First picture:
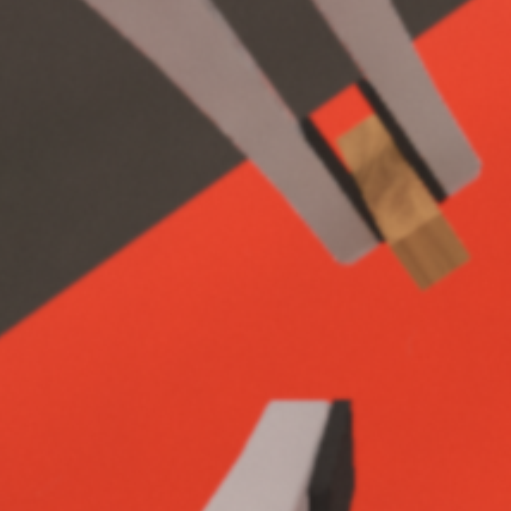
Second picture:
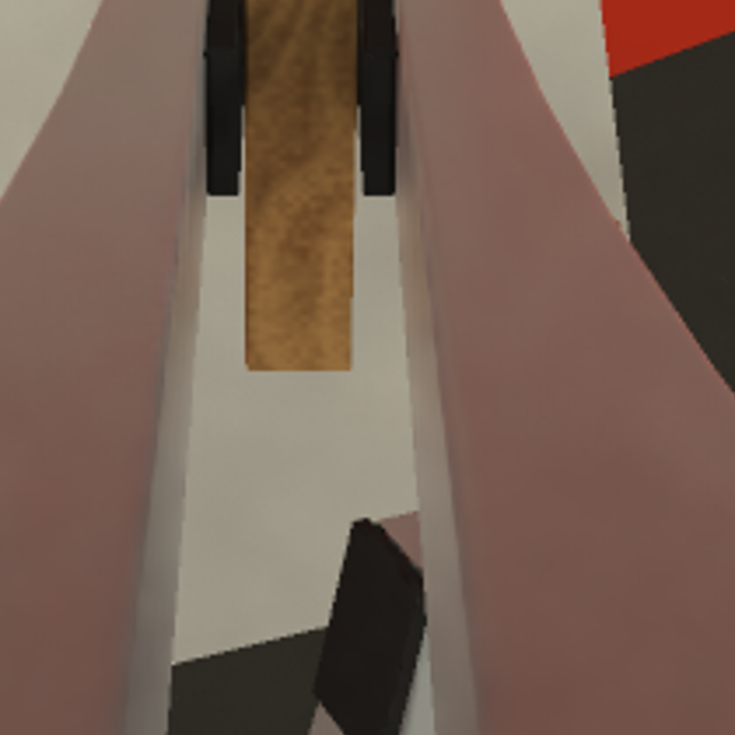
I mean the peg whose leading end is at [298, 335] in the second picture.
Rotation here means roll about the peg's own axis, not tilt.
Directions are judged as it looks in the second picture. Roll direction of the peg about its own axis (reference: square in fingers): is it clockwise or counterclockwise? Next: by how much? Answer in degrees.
0°

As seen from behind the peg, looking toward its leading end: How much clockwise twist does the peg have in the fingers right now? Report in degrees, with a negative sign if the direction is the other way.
0
